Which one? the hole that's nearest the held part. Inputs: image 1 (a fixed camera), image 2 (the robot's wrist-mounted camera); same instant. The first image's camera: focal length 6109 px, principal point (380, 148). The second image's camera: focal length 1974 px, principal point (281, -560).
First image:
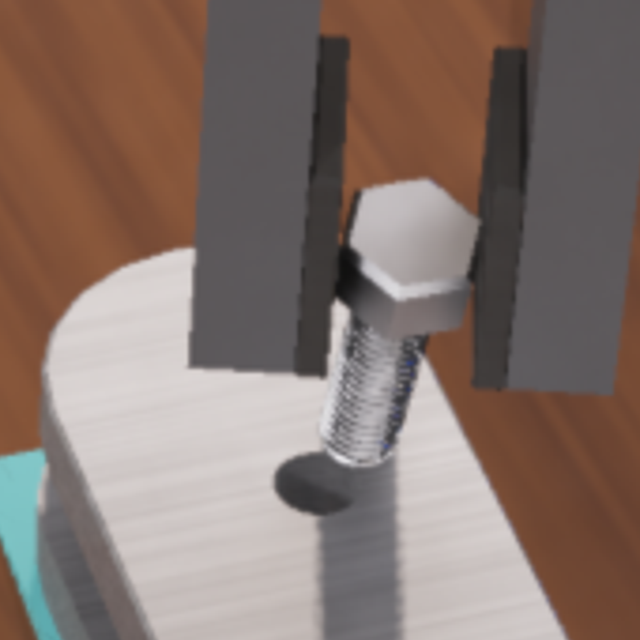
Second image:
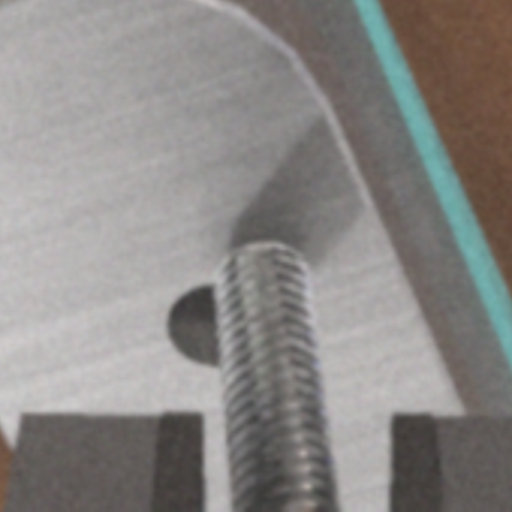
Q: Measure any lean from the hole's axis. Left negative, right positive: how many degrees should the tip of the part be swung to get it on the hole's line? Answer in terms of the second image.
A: 7°
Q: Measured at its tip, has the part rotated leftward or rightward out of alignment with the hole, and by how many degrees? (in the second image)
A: Leftward, 7°
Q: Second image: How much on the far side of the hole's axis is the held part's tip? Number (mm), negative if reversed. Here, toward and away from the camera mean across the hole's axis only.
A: -4.6
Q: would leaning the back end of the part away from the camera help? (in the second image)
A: no
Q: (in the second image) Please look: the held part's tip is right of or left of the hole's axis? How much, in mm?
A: right, 2.6 mm
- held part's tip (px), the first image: (358, 434)
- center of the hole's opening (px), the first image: (316, 483)
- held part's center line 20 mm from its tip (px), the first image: (405, 267)
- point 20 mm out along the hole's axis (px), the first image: (332, 275)
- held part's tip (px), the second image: (261, 273)
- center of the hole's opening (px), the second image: (216, 325)
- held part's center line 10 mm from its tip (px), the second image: (277, 423)
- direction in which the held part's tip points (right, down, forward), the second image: [-0.10, -0.46, 0.88]
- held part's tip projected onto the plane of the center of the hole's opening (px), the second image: (261, 265)
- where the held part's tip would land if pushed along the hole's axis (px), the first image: (357, 441)
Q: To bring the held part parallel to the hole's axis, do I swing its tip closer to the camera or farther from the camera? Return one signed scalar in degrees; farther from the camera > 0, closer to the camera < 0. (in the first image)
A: -10
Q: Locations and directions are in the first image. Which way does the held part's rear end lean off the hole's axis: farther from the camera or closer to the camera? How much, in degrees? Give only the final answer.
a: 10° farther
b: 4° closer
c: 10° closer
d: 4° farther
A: c
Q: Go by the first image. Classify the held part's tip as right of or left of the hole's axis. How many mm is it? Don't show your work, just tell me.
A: right, 2.6 mm
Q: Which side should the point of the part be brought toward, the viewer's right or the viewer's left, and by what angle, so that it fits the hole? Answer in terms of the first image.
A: The viewer's right, 6°
